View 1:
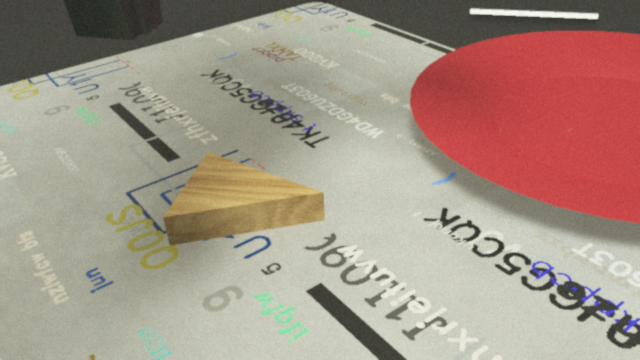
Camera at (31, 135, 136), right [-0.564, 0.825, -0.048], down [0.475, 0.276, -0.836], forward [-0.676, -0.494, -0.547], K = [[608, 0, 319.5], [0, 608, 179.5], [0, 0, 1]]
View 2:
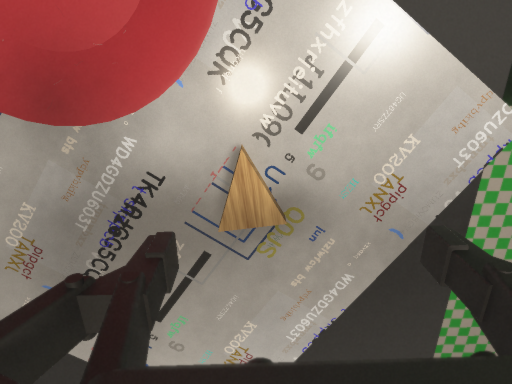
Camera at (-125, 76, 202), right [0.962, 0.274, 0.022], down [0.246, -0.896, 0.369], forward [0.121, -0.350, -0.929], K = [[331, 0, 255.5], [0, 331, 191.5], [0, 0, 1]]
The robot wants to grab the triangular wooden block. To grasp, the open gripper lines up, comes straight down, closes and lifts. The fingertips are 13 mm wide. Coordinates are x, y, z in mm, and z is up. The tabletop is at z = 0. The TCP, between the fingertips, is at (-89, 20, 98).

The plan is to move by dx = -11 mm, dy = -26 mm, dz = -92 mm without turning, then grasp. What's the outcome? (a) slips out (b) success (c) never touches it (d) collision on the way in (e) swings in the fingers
b

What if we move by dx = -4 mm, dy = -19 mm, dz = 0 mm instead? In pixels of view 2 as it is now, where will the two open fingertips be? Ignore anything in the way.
(158, 290) and (391, 284)

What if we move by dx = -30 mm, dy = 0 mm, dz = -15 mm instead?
(110, 212) and (336, 207)

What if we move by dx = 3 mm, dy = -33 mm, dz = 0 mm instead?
(170, 320) and (393, 314)

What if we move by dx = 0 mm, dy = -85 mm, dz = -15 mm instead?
(150, 376) and (331, 371)
